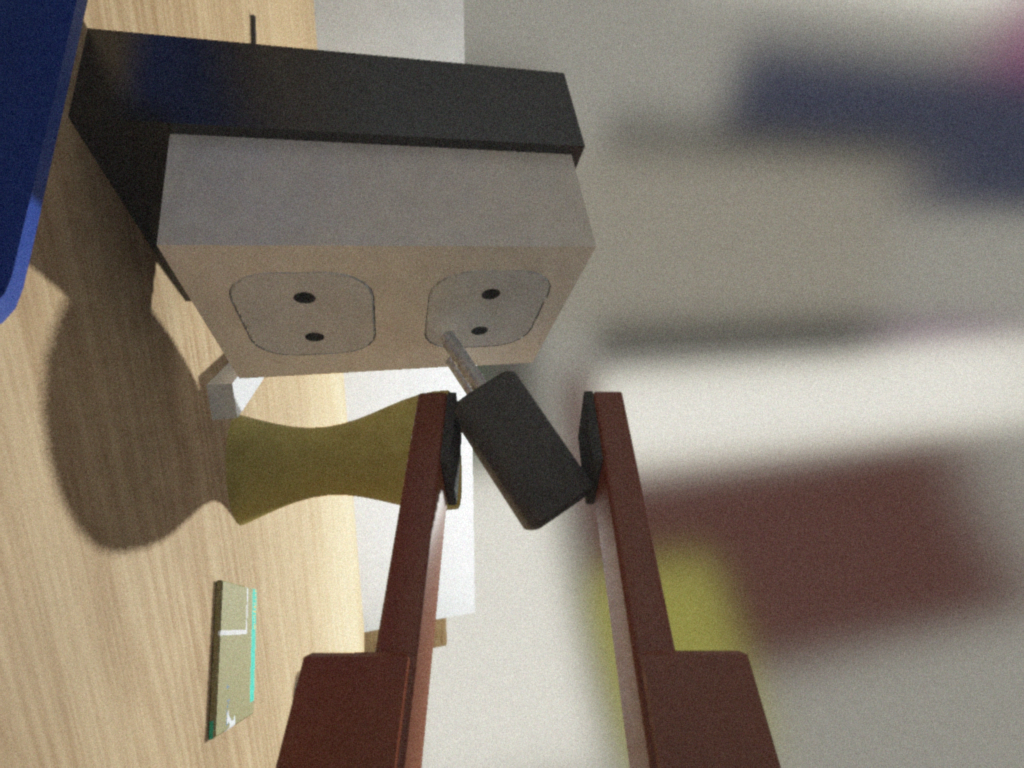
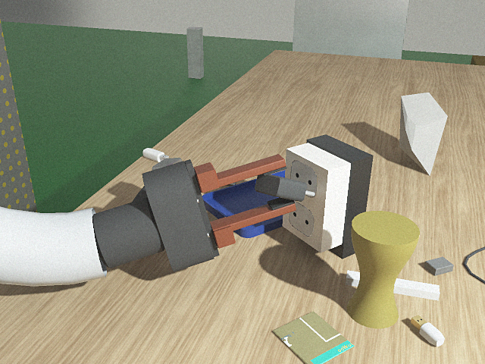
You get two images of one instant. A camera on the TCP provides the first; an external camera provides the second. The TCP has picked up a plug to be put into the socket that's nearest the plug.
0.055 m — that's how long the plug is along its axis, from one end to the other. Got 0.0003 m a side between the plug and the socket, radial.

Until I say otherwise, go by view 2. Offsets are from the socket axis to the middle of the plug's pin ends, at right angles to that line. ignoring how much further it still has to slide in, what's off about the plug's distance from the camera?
it's too close
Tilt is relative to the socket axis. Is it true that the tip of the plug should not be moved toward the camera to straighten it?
No
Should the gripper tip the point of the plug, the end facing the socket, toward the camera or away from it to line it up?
Toward the camera
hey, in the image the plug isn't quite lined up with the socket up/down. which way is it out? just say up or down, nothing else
down
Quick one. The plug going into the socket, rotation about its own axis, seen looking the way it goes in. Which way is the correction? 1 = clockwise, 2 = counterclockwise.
1
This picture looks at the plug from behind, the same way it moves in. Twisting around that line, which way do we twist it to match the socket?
Clockwise.
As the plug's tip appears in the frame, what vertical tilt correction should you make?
Tip tilted up
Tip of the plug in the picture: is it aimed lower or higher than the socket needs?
lower
